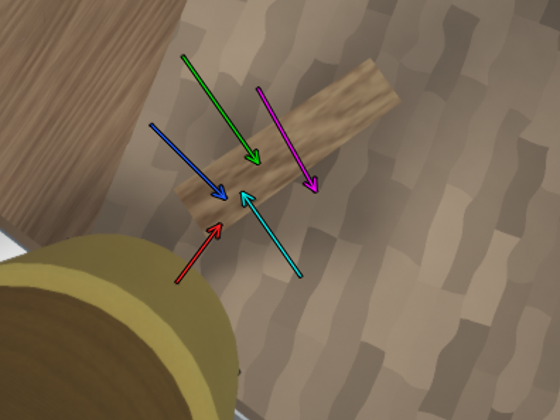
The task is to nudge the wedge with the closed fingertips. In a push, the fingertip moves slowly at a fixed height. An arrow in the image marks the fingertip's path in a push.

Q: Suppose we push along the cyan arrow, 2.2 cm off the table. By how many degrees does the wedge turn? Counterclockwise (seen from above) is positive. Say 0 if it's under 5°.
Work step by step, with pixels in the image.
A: The push goes from [300, 276] to [242, 192].
In the image, it goes mostly up.
The center of mass is at [269, 161].
The push's line passes left of the center of mass.
Pushing up, left of the center of mass, turns it clockwise.
Answer: -15
